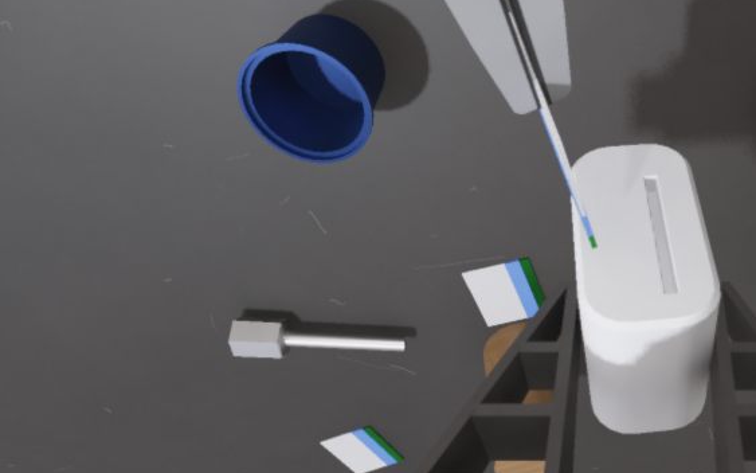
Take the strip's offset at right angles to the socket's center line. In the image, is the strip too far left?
Yes

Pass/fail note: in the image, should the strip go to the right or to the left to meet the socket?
To the right

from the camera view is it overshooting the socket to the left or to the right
to the left

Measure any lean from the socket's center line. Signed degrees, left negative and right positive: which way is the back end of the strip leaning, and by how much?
-7°

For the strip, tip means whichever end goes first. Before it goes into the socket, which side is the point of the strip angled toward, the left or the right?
It's angled toward the right.

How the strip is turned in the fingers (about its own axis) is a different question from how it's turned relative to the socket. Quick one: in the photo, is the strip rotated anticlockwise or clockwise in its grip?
It's rotated clockwise in its grip.

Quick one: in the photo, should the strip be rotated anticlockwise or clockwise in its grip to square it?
It should be rotated anticlockwise in its grip.

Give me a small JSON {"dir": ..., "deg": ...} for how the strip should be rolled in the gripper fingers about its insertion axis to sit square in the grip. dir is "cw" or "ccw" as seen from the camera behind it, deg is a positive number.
{"dir": "ccw", "deg": 4}

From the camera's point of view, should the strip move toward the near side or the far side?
Toward the near side.

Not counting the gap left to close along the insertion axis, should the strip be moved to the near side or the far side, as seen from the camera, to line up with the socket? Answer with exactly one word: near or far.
near

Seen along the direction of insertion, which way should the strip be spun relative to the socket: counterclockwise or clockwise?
It should be spun clockwise.

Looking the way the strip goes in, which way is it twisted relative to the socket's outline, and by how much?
Counterclockwise, 12°

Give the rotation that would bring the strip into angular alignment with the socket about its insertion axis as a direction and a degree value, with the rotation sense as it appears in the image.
clockwise 12 deg

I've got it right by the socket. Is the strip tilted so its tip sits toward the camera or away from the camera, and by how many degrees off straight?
Tip away from the camera, 12°

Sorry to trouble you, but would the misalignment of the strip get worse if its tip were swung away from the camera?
Yes

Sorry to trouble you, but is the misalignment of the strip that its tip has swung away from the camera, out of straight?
Yes
